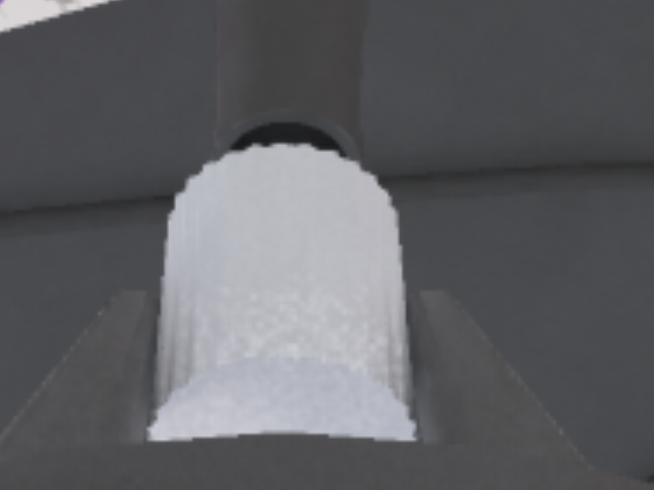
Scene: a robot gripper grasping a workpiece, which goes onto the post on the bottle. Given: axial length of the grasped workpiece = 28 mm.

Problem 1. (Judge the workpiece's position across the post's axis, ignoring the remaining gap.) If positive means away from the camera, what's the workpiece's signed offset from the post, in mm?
-3.7 mm

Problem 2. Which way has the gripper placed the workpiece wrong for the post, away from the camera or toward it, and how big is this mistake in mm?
Toward the camera, 3.7 mm.

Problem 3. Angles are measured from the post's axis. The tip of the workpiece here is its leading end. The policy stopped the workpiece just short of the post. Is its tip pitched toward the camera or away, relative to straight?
Its tip is pitched away from the camera.
